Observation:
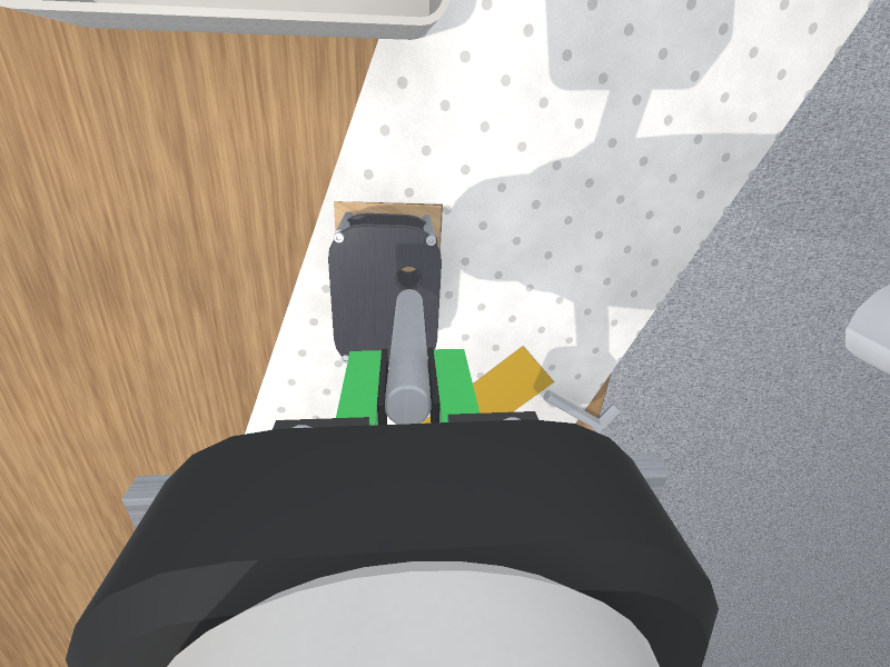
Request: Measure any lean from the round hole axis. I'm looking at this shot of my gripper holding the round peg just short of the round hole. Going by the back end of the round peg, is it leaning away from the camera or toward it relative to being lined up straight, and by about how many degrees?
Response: Toward the camera, 7°
